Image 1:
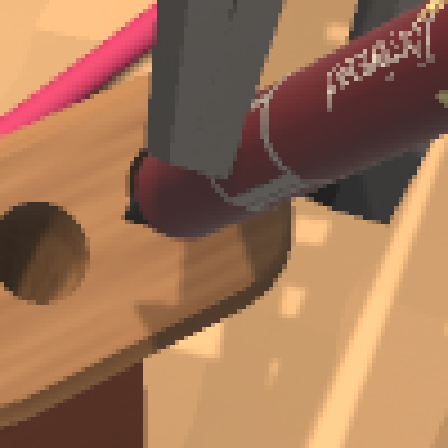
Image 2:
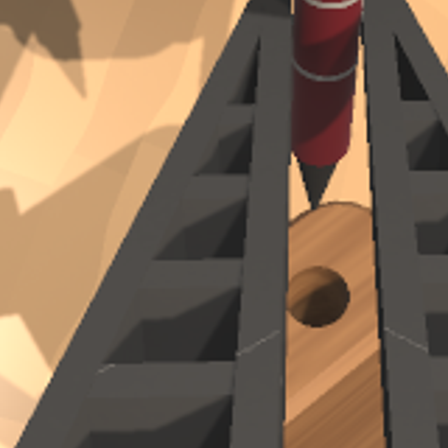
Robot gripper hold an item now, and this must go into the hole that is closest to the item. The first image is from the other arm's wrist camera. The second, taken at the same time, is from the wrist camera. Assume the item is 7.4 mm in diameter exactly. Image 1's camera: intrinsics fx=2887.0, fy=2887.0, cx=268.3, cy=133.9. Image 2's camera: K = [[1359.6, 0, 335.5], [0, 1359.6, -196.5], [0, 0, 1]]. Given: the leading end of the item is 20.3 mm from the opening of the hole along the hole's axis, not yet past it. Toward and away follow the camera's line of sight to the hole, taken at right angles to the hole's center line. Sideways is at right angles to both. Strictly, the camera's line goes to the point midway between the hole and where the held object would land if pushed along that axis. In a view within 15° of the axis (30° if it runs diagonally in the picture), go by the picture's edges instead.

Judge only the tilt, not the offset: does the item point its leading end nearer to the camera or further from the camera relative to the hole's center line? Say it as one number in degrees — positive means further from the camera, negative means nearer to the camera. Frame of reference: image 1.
4.4
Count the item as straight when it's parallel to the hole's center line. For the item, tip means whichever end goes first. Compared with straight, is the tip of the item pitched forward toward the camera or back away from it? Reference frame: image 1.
The tip is pitched back away from the camera.
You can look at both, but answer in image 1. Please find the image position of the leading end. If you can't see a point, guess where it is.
(128, 216)
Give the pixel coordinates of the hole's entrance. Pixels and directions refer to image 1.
(39, 252)
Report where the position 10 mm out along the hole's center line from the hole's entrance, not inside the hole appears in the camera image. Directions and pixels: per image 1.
(82, 231)
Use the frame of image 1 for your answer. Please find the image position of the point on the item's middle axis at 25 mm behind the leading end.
(237, 164)
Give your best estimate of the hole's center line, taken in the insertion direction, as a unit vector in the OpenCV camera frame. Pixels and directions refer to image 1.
[-0.41, 0.20, 0.89]
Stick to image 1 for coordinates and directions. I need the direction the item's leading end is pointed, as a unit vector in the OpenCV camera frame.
[-0.34, 0.17, 0.92]
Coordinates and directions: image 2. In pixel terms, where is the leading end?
(313, 208)
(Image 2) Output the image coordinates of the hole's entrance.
(317, 296)
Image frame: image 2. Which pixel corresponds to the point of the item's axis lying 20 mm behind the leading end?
(321, 104)
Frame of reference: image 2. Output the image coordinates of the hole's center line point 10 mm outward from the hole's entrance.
(315, 256)
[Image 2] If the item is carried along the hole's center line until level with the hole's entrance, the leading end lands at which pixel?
(316, 292)
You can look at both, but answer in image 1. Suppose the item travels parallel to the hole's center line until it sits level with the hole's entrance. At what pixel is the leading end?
(39, 259)
